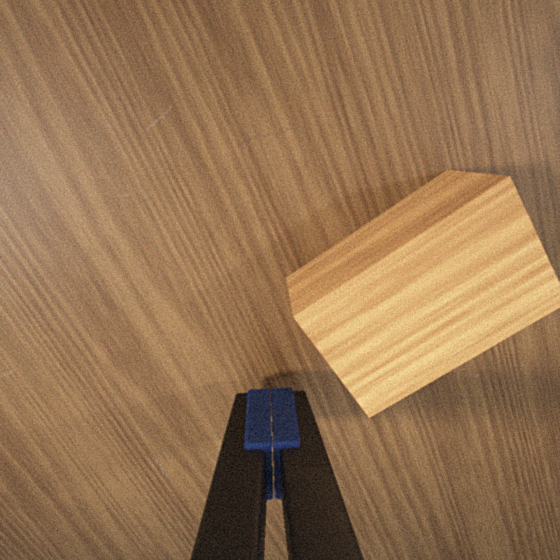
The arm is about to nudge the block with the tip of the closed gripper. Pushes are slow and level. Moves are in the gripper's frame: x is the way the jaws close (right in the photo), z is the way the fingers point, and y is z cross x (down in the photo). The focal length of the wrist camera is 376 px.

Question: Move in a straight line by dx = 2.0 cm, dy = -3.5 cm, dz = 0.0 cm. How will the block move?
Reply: It slides, and turns clockwise by about 10° (seen from above).
